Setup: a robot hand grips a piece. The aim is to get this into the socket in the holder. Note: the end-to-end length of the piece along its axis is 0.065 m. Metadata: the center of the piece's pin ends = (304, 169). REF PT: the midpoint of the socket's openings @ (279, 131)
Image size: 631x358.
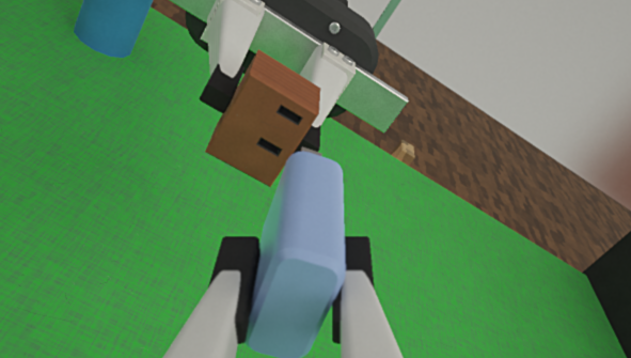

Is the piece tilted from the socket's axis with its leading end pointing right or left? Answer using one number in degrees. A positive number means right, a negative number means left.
0.0

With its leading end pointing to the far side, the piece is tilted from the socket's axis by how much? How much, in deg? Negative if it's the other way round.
0.0

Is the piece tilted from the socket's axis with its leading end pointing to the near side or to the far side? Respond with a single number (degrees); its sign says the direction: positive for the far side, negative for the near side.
0.0

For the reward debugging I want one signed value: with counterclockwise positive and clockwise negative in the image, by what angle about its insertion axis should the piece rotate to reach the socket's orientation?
-12.4°

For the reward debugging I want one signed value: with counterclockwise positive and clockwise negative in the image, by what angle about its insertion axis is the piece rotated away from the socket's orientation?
12.4°

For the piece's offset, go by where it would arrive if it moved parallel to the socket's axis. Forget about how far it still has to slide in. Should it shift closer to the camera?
Yes

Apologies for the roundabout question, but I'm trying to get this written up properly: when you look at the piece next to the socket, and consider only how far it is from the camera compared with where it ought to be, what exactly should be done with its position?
Move it closer to the camera

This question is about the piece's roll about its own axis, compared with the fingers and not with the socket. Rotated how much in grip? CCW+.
-20.4°

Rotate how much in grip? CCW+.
+20.4°

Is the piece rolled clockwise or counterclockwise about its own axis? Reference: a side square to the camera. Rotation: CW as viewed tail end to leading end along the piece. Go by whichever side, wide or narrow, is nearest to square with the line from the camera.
clockwise
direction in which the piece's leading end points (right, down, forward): [0.00, -0.57, 0.82]
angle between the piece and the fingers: 0.0 deg
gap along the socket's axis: 9.2 mm
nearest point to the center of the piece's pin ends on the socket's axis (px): (276, 144)
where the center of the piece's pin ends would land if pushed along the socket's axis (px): (305, 155)
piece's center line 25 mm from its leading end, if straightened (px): (300, 212)
